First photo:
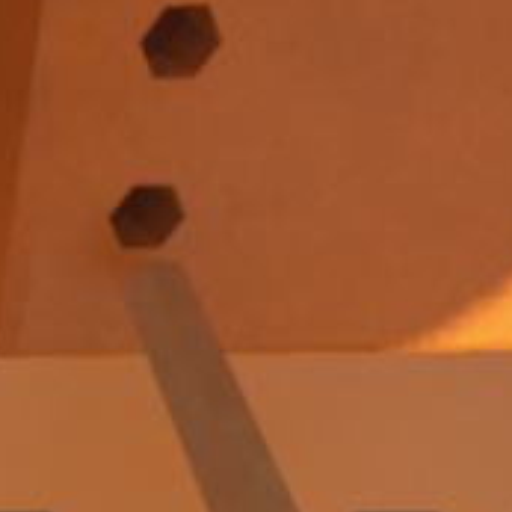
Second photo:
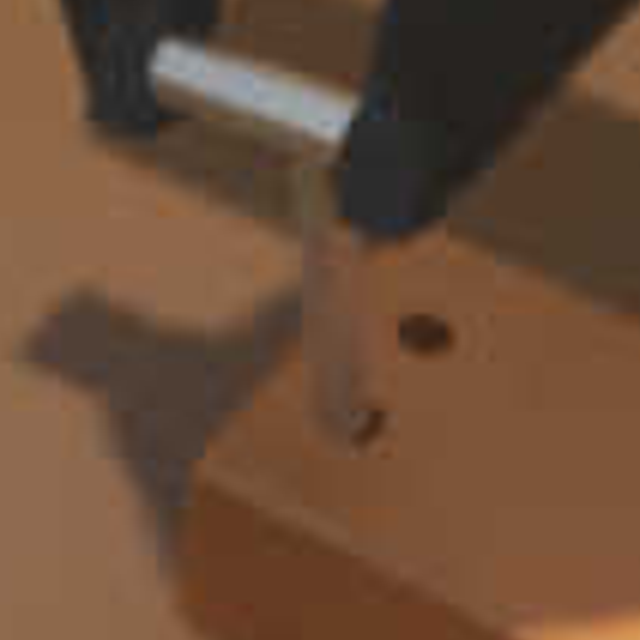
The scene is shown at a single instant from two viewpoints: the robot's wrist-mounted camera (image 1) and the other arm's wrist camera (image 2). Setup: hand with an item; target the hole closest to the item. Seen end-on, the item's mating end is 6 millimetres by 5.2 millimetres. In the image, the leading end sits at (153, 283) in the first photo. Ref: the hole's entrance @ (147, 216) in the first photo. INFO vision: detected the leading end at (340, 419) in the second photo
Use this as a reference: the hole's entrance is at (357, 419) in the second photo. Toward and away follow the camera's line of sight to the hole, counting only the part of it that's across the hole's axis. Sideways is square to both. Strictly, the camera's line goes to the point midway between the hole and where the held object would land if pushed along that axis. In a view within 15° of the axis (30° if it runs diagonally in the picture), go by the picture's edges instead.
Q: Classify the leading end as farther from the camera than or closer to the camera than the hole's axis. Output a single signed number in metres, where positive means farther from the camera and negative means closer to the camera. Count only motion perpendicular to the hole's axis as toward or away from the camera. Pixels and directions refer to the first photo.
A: 0.003
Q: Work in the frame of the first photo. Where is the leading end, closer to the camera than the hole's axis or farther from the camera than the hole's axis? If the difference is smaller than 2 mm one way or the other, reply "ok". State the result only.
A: Farther
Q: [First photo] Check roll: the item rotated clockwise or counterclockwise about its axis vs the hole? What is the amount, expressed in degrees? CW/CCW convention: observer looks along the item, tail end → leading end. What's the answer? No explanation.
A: 0°
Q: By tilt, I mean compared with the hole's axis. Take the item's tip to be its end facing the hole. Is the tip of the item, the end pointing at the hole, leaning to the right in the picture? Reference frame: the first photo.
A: Yes
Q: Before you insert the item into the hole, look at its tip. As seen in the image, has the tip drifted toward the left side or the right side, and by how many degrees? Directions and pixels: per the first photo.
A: The right side, 10 degrees
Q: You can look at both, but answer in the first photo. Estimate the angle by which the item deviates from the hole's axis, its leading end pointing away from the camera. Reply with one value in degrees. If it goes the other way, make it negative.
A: -5
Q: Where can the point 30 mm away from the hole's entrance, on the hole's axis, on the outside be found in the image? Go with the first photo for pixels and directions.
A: (309, 394)
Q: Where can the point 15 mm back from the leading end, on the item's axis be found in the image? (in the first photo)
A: (204, 400)
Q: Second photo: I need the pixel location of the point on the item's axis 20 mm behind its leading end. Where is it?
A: (332, 290)
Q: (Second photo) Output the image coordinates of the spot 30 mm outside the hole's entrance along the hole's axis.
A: (396, 194)
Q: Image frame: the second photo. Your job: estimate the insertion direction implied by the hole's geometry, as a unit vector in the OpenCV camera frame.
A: [-0.03, 0.55, 0.83]
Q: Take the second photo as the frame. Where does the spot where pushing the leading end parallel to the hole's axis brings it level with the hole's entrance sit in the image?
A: (335, 446)
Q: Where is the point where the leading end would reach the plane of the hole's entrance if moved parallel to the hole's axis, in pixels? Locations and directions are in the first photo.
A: (137, 264)
